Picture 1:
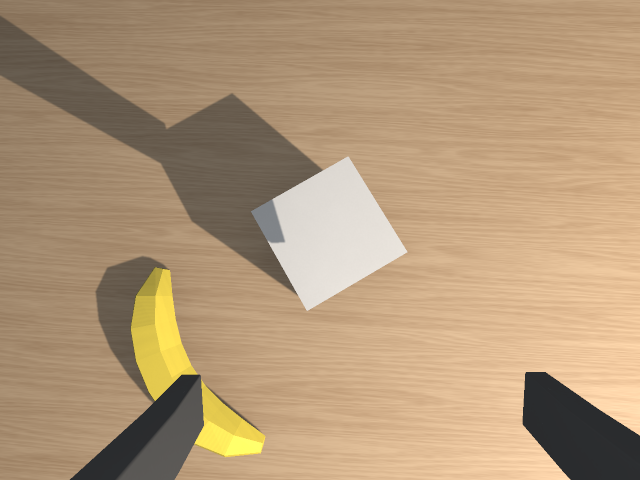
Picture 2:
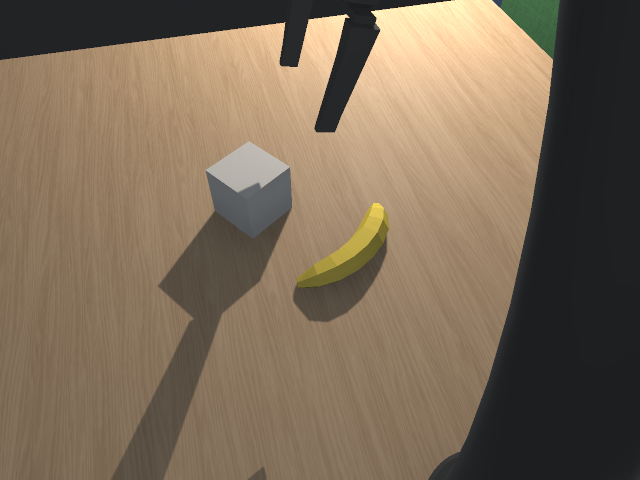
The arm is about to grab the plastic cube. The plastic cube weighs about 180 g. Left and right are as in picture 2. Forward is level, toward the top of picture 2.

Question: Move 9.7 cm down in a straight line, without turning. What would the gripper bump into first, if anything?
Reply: Nothing
